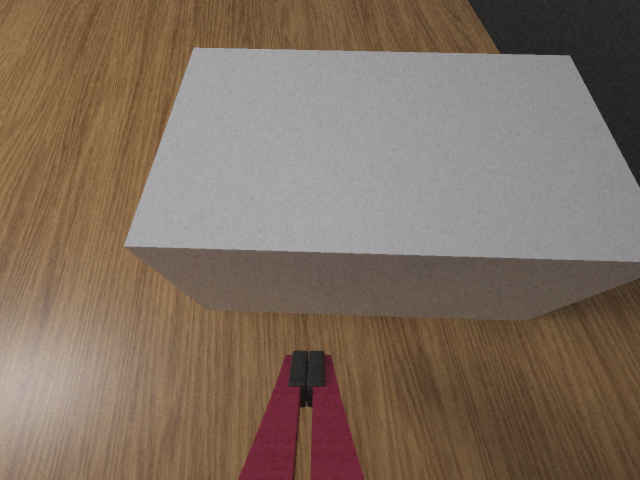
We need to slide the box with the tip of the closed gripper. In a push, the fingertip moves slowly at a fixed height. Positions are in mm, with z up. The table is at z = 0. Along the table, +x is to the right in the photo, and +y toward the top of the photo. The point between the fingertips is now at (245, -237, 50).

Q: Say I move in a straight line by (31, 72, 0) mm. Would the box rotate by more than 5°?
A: No.
